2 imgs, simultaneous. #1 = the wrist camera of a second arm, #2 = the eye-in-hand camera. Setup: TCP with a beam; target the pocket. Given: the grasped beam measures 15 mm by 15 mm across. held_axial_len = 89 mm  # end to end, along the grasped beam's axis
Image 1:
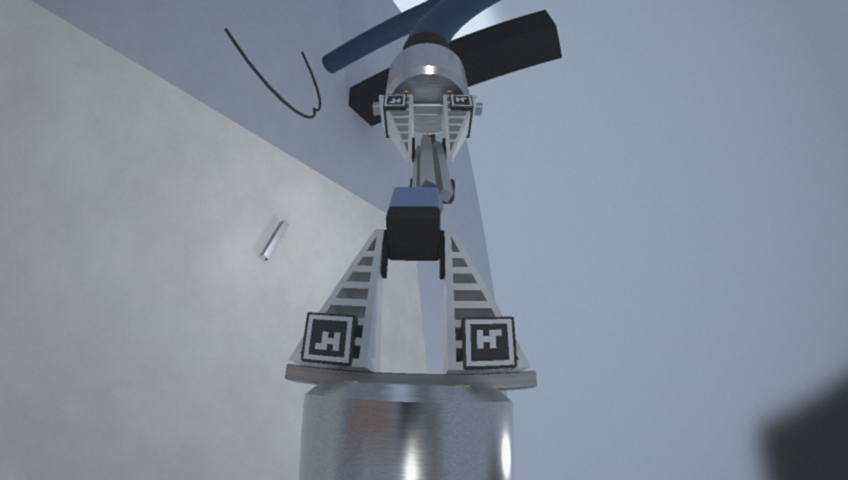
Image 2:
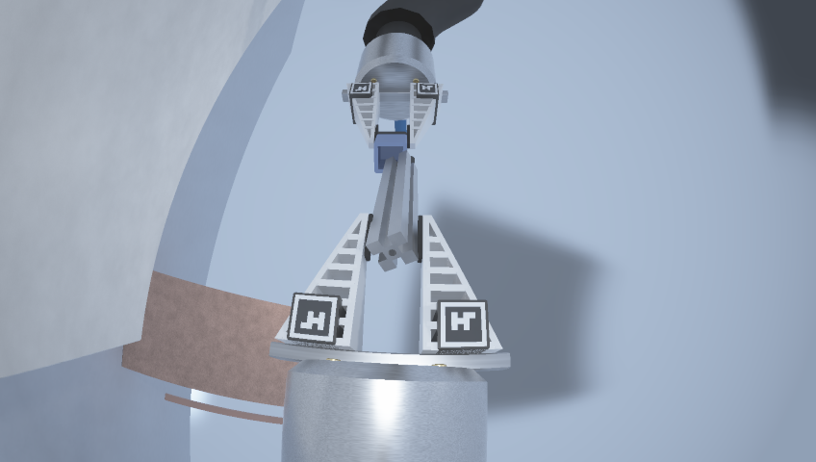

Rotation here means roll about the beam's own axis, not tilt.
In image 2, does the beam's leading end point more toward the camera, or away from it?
away

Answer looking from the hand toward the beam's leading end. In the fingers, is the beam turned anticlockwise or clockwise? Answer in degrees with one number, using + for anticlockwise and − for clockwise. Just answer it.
28

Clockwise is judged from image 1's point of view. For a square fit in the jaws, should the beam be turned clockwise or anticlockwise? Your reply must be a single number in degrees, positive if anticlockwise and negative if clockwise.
28
